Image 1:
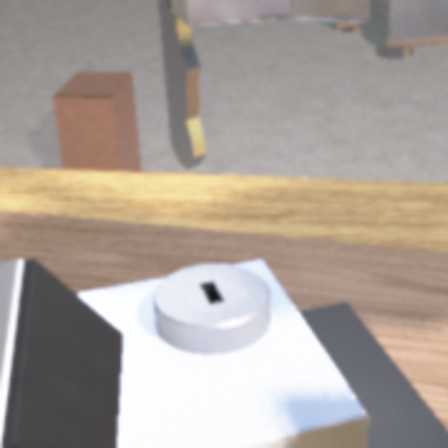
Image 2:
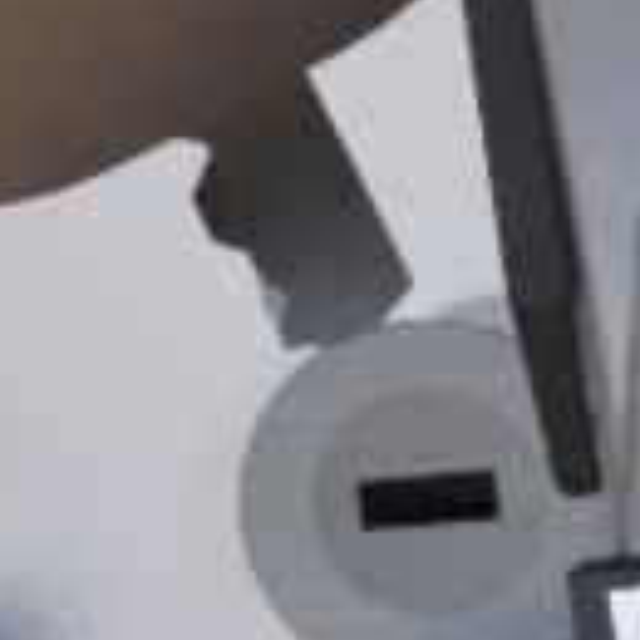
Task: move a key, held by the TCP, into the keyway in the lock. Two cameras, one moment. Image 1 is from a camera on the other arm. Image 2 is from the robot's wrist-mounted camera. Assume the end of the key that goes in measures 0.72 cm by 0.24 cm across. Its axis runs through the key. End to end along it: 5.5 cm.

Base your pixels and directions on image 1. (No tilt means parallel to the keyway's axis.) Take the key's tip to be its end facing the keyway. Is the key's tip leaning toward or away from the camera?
It's leaning away from the camera.
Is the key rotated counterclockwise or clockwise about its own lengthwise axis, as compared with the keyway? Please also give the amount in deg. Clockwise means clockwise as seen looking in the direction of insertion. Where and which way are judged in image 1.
counterclockwise, 20°
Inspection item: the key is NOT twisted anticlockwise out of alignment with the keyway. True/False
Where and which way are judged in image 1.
False
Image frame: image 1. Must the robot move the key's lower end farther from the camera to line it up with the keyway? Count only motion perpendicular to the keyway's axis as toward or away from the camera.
yes
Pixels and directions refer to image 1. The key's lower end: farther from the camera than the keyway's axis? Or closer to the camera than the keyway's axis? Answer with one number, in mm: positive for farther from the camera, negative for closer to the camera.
-0.9
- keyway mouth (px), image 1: (211, 292)
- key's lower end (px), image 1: (189, 165)
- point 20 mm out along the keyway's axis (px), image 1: (206, 195)
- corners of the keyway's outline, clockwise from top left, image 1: (198, 283), (213, 280), (225, 301), (209, 305)
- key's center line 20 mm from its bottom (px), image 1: (181, 50)
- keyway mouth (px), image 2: (427, 500)
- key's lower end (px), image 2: (347, 316)
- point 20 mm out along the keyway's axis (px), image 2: (378, 401)
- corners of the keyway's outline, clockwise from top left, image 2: (355, 481), (494, 468), (501, 519), (361, 531)
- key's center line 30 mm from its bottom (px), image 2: (207, 77)
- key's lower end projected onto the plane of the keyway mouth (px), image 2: (416, 456)
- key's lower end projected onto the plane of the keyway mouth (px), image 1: (198, 296)
